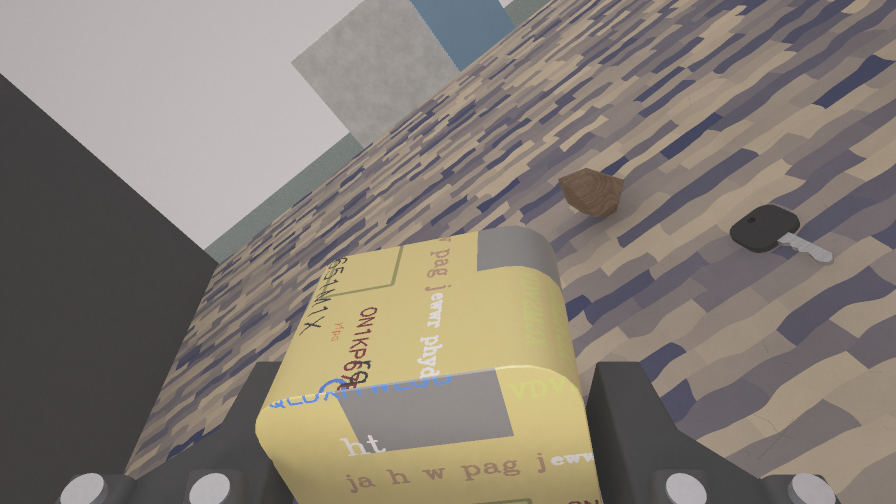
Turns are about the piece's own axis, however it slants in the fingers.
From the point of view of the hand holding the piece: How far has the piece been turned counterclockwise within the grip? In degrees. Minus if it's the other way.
14

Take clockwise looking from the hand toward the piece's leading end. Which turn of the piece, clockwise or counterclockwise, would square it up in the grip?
Clockwise
